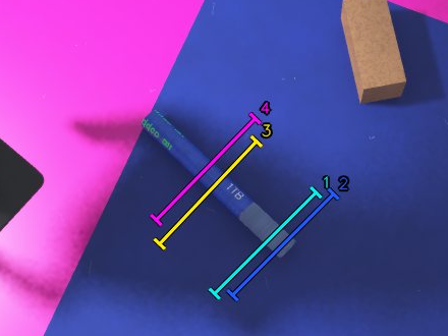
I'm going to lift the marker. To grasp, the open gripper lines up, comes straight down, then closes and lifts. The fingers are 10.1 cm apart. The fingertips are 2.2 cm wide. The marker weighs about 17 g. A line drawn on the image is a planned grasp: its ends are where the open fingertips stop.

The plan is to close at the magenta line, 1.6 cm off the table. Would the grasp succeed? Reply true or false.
false
